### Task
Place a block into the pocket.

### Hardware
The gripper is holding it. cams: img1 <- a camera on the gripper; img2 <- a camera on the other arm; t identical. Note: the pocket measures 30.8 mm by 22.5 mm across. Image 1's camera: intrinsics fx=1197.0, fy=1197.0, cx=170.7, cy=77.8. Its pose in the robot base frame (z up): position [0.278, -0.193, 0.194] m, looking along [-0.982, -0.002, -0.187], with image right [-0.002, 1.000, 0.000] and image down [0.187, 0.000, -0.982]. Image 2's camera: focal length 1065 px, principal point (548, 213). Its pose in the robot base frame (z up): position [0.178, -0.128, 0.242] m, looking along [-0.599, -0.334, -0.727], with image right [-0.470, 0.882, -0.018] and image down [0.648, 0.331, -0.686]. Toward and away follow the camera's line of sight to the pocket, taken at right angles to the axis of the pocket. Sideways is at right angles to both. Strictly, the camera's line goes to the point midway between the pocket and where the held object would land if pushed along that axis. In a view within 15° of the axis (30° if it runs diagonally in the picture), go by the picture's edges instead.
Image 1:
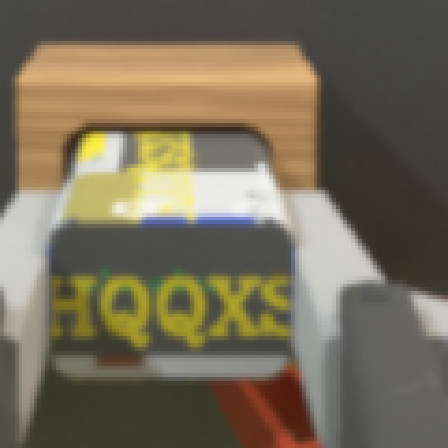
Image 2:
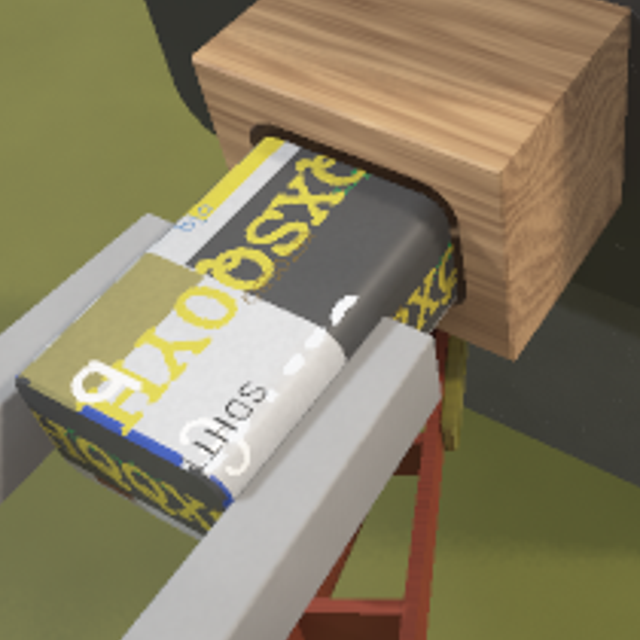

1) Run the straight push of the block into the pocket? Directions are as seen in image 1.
Yes. It's lined up and straight, so slide it straight in.
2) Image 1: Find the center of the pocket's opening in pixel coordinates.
(167, 198)
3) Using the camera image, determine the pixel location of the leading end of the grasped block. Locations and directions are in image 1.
(171, 197)
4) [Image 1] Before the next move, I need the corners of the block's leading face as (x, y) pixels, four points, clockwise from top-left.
(78, 136), (264, 136), (262, 258), (80, 258)
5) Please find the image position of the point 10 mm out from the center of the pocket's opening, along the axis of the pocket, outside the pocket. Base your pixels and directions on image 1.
(166, 218)
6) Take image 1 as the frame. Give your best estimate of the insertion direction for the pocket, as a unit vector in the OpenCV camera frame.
[0.00, -0.19, 0.98]
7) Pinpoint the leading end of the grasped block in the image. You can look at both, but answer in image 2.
(361, 218)
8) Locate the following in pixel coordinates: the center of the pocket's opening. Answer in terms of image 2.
(358, 216)
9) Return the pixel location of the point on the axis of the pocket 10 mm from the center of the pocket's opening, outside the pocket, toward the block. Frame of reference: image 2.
(310, 271)
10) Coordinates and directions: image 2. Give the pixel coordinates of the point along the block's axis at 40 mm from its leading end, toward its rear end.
(137, 472)
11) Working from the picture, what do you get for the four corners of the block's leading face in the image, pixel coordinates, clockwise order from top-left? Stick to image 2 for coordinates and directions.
(261, 131), (445, 202), (458, 303), (290, 232)
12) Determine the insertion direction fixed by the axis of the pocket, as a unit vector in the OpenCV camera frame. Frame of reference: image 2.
[0.47, -0.65, 0.60]
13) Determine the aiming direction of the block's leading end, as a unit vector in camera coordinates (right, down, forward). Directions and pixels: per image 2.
[0.47, -0.65, 0.60]
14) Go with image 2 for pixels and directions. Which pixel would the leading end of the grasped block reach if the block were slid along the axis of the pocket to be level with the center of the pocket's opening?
(362, 218)
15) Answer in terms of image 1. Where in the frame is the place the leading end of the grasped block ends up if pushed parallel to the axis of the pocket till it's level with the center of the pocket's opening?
(171, 197)
